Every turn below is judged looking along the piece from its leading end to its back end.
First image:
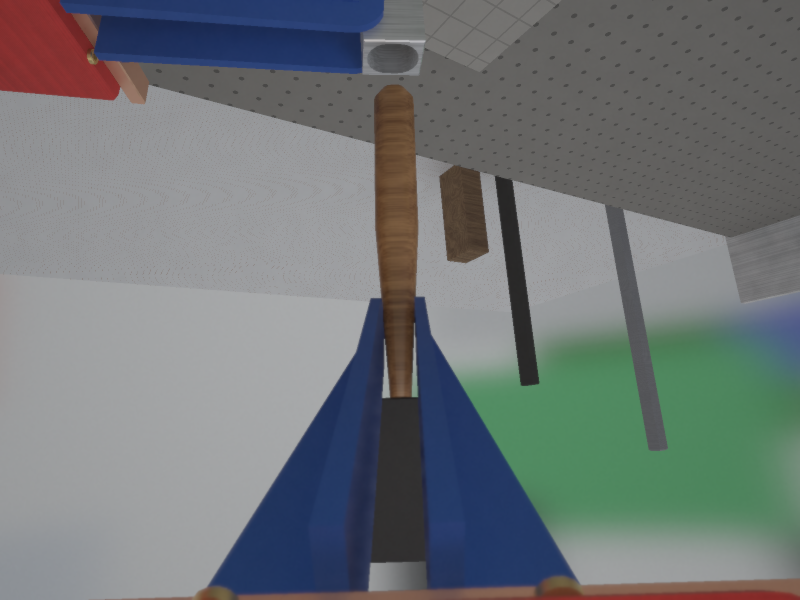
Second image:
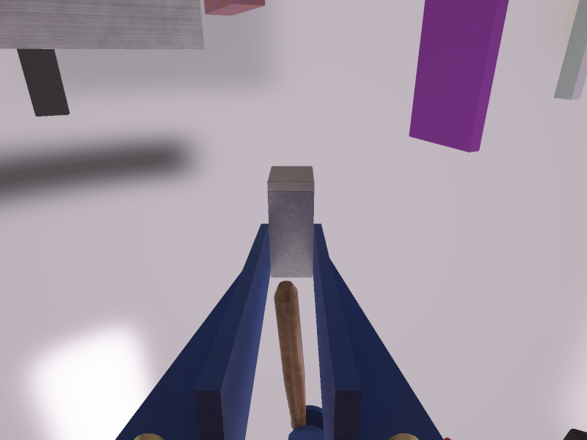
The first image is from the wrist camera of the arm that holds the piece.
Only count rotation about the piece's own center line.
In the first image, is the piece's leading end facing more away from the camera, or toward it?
Away
